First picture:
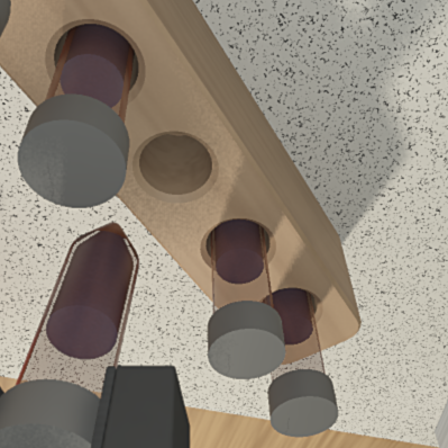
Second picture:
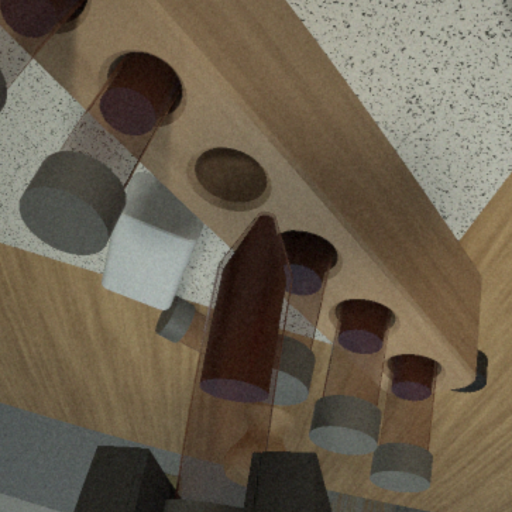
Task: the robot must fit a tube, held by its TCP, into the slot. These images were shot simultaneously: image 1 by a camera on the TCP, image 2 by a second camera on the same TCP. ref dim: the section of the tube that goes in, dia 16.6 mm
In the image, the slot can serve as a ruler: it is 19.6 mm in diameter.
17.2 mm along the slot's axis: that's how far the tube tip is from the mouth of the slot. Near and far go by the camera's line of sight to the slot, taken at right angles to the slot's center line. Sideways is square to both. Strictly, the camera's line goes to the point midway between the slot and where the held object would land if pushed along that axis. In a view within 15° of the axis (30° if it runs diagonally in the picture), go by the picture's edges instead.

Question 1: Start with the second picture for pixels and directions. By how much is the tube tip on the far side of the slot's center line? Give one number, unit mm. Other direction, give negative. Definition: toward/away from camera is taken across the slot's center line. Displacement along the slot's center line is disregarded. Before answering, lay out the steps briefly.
The second picture: tip at [267, 216], slot at [228, 180]
The first picture: tip at [113, 229], slot at [175, 168]
Let g be the gap along the axis, d the offset away from the second picture's camera, and s the offset to the right in the second picture
s ≈ 11.9 mm
In the second picture it looks 4.3 mm out along the axis: 0.74 g + 0.67 d - 0.03 s = 4.3
In the first picture it looks 16.0 mm out along the axis: 0.56 g - 0.79 d - 0.26 s = 16.0
Solving: g = 17.2 mm, d = -12.0 mm
Final answer: -12.0
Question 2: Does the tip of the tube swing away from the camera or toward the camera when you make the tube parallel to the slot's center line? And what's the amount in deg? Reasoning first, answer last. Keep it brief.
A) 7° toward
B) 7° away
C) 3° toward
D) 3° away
If it were straight, the tube would be seen about 50° from end-on
It's seen about 57° from end-on
Its rear end leans 57 - 50 = 7° away from the camera, so its tip points toward the camera
Final answer: B
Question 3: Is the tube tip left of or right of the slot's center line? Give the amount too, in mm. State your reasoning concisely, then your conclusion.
Tip at [267, 216], slot at [228, 180]
Gap along the axis ≈ 17.2 mm
Pushed straight in, it lands at [284, 165]
Its miss has a component of 47.0 px right
Scale that way ≈ 3.96 px/mm
Offset = 47.0 / 3.96 = 11.9 mm
Final answer: right, 11.9 mm
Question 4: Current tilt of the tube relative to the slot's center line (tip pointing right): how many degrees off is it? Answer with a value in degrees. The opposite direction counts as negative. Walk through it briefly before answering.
Tip at [267, 216]
50 mm back along its center line: [227, 431]
If it were straight, that would be at [205, 416]
The difference has a component of 27.2 px right
At about 5.19 px/mm, that's 27.2 / 5.19 = 5.2 mm
Its rear end leans asin(5.2 / 50) = 6° that way, so its tip points left
Final answer: -6
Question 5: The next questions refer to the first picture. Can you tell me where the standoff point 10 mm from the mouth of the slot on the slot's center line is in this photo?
[175, 190]
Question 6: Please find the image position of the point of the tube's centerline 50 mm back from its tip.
[73, 361]
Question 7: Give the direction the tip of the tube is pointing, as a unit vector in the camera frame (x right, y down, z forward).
[-0.06, -0.56, 0.83]
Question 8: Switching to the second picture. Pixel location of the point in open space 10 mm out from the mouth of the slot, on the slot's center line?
[216, 208]
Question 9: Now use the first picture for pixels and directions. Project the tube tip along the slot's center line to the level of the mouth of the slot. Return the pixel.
[119, 189]
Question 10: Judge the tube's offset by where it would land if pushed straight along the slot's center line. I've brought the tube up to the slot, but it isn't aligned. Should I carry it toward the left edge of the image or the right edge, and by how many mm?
The right edge, 14.5 mm
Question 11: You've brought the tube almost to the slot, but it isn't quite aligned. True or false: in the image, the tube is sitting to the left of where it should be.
True
